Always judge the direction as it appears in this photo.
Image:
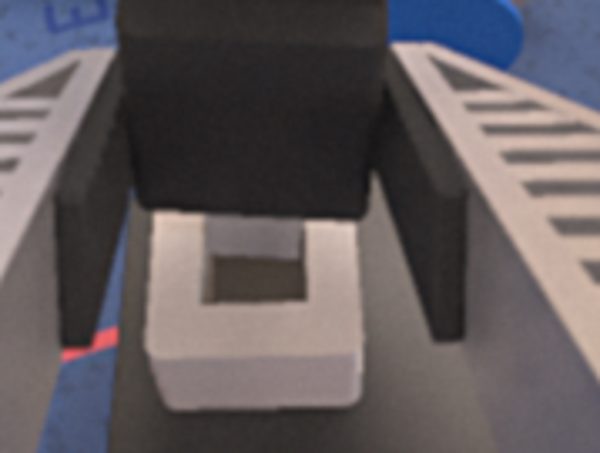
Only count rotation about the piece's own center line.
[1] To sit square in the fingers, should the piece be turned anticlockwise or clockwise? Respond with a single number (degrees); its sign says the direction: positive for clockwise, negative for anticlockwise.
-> -4
